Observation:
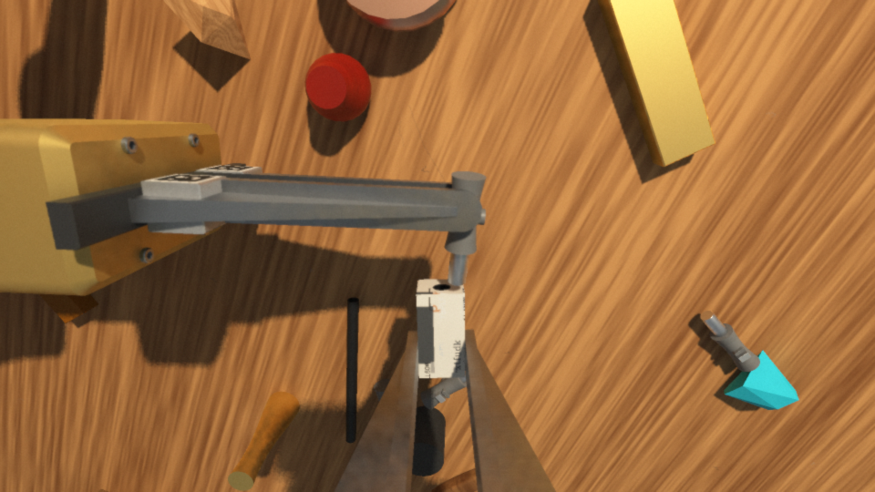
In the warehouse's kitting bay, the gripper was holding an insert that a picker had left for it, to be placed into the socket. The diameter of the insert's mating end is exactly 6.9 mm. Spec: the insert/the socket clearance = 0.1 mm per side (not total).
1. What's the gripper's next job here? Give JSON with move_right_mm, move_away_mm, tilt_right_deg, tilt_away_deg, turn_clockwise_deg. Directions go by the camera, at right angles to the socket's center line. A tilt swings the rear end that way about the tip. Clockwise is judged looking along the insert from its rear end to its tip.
{"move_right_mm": -5.8, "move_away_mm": 6.2, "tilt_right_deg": -6, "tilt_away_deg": 9, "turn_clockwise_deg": 0}
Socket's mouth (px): (441, 287)
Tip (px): (456, 281)
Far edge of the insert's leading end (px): (456, 277)
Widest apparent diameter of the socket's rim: 18 px
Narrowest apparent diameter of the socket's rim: 6 px
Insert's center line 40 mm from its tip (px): (468, 178)
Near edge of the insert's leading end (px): (456, 286)
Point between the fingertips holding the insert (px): (478, 207)
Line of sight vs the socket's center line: 69°
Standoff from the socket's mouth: 5 mm
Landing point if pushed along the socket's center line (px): (456, 292)
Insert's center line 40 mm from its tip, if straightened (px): (455, 174)
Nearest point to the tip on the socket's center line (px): (441, 276)
